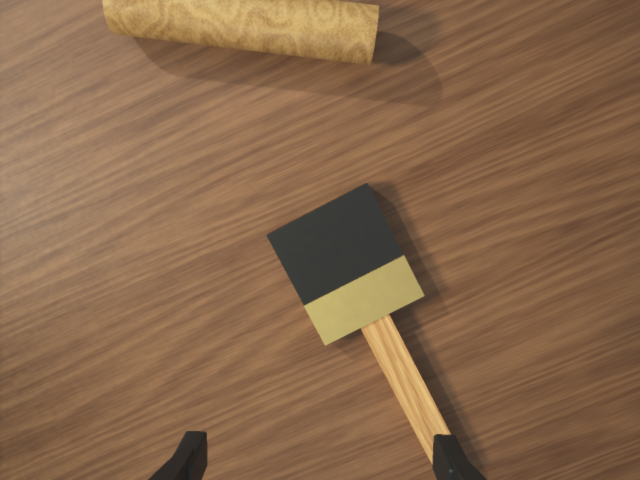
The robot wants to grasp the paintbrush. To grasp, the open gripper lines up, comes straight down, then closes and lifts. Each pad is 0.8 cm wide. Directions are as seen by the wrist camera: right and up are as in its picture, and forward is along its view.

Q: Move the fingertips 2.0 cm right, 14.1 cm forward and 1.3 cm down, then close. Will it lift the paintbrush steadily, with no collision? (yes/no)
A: no
